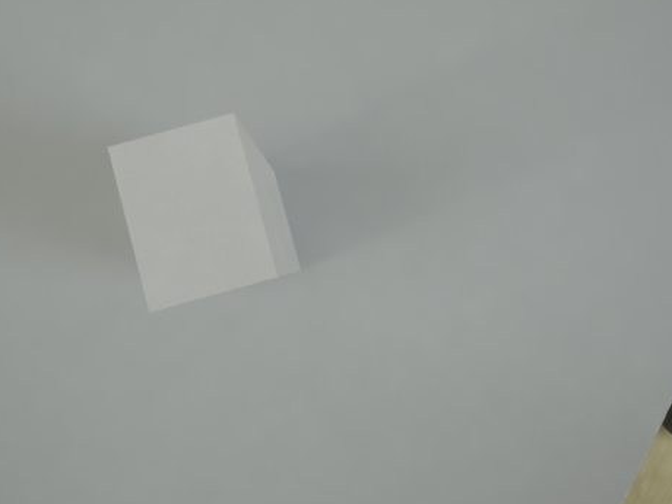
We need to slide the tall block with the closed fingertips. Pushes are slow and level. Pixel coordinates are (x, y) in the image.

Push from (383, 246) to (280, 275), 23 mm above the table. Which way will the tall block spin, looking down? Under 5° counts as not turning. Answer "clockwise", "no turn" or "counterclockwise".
clockwise
